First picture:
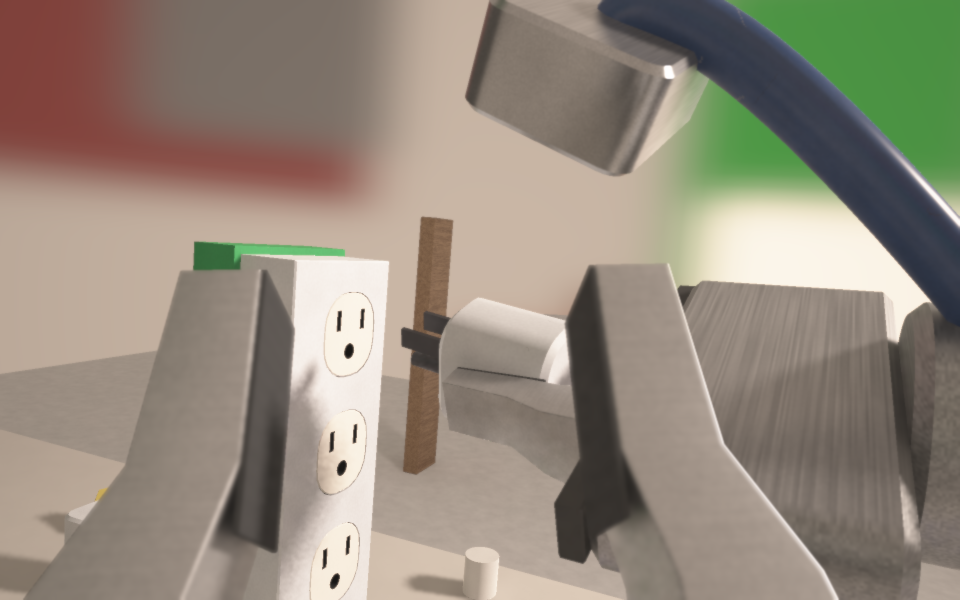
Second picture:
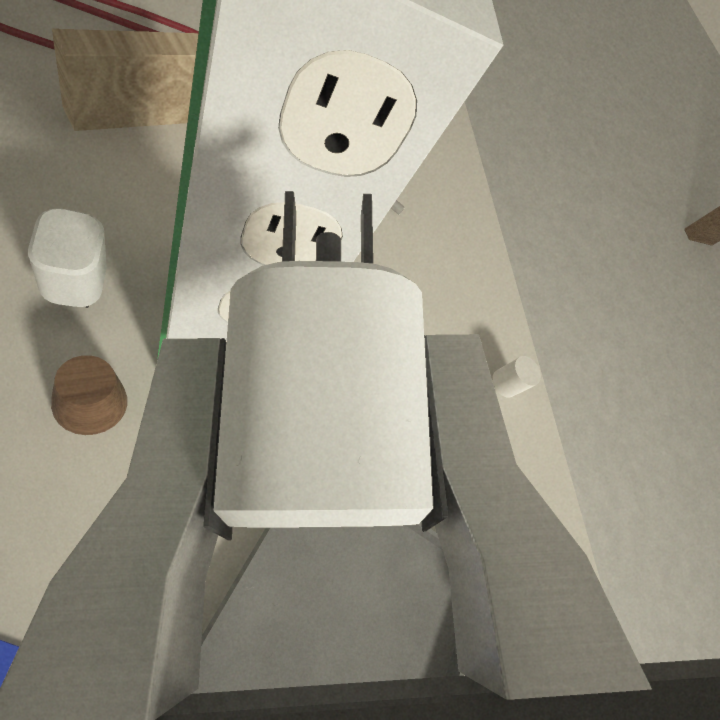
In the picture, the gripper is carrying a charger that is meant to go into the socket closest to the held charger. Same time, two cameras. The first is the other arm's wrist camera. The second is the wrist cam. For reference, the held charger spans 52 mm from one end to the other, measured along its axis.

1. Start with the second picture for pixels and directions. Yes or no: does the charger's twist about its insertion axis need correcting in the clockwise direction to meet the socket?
Yes

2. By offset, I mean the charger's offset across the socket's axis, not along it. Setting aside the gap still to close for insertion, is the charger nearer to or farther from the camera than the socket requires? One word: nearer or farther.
nearer

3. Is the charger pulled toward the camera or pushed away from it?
pulled

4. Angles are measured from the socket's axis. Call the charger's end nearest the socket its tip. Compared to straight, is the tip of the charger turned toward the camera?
Yes
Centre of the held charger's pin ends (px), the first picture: (413, 341)
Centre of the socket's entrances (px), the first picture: (350, 334)
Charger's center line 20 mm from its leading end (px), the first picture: (467, 359)
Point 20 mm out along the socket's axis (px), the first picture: (397, 342)
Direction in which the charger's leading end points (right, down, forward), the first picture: [-0.88, -0.24, 0.42]
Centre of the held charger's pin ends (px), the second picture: (328, 219)
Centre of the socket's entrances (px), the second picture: (346, 122)
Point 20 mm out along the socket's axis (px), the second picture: (349, 194)
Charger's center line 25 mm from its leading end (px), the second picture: (327, 352)
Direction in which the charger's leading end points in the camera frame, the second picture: [-0.01, -0.96, 0.29]
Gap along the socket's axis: 29.5 mm
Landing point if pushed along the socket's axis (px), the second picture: (326, 105)
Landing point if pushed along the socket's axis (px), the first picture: (340, 329)
